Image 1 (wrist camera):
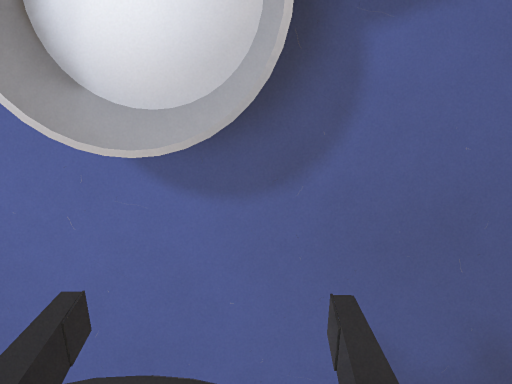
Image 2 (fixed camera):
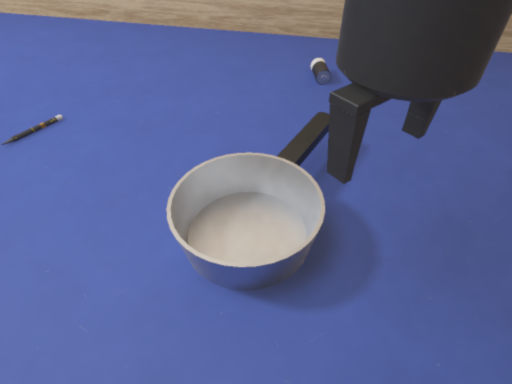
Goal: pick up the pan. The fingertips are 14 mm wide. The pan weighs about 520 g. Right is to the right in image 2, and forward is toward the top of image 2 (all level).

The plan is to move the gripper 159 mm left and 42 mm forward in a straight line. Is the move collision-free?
Yes
